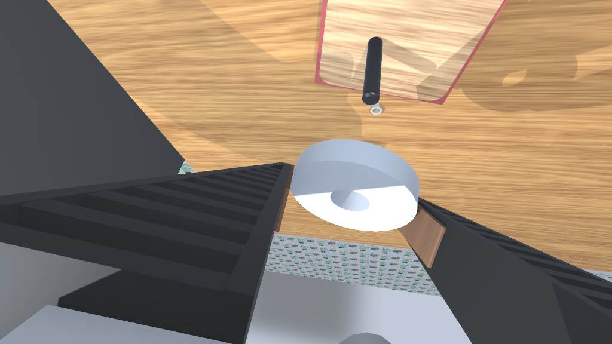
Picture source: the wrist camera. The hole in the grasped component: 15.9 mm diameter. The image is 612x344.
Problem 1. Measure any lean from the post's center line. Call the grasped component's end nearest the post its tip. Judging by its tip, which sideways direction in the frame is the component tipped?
Right
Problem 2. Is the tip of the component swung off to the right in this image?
Yes.
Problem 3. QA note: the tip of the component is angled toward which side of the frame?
Right
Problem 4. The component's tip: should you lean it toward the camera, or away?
toward
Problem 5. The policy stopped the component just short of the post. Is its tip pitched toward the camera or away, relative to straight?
Its tip is pitched away from the camera.
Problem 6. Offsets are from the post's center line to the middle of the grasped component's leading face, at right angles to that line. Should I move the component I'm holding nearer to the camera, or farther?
I should move it farther.
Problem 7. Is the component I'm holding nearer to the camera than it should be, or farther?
It's nearer than it should be.
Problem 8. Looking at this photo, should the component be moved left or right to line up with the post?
It should be moved right.
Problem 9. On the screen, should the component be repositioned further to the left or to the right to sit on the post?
It should be repositioned further to the right.
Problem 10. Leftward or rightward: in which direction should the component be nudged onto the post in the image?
Rightward
